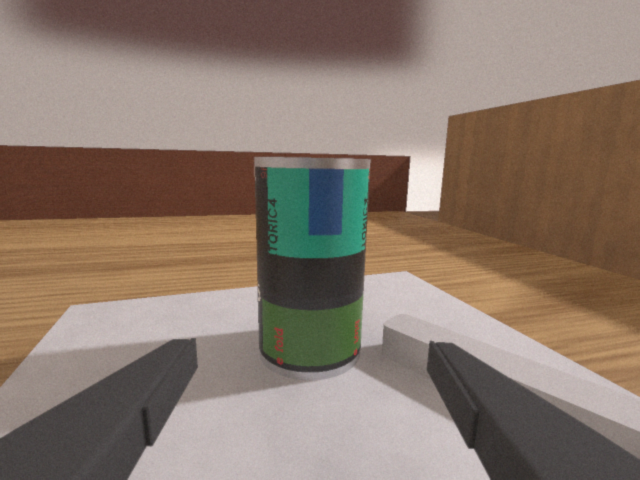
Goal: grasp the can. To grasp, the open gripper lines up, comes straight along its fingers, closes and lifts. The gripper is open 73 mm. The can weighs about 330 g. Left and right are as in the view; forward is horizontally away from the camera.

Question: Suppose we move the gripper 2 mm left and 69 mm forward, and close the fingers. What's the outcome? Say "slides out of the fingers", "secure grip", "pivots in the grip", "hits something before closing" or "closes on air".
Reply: closes on air
